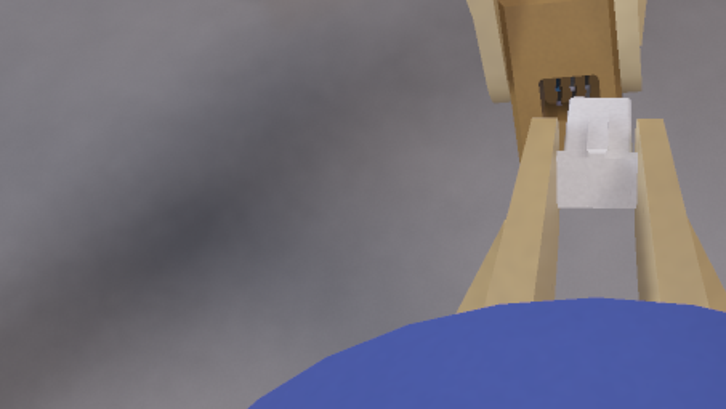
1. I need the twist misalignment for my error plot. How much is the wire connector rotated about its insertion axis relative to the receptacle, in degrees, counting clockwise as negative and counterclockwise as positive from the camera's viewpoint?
-5°

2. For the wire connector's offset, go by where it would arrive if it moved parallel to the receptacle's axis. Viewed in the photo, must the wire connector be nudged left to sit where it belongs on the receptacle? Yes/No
Yes

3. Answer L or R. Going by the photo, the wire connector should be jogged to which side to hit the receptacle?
L

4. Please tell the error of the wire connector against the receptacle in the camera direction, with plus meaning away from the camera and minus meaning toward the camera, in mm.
-0.6 mm

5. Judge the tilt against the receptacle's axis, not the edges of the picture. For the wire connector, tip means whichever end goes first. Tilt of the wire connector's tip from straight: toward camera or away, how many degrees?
Toward, 2°

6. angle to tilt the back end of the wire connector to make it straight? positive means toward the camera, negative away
+2°

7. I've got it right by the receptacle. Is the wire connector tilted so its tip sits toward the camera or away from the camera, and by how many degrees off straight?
Tip toward the camera, 2°
